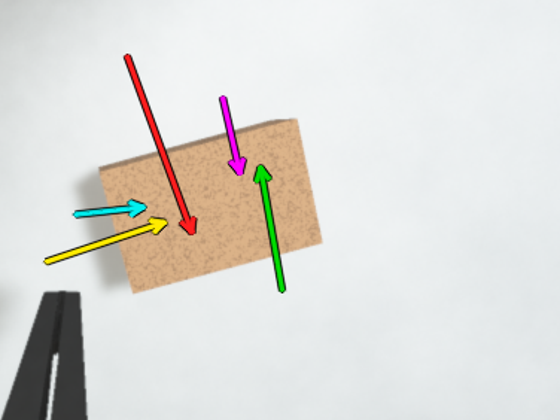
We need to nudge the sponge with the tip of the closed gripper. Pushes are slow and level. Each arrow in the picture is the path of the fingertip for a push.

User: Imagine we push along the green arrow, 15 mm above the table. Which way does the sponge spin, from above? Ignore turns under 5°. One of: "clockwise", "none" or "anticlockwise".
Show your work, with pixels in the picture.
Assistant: The push goes from (282, 289) to (260, 167).
In the picture, it goes mostly up.
The center of mass is at (205, 203).
The push's line passes right of the center of mass.
Pushing up, right of the center of mass, turns it counterclockwise.
Answer: anticlockwise
